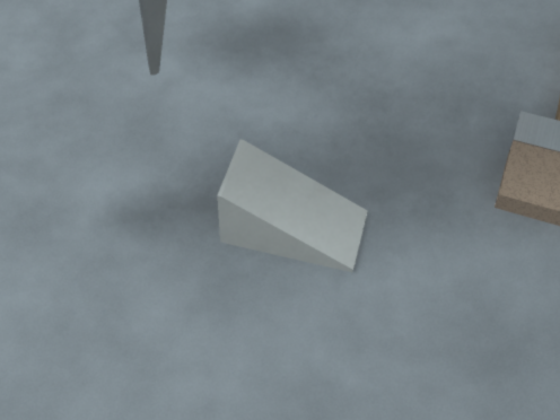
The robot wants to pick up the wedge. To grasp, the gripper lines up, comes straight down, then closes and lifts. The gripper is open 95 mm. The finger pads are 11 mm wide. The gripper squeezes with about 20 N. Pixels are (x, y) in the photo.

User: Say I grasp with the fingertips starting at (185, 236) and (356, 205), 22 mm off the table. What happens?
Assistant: It slips out of the fingers as they lift.
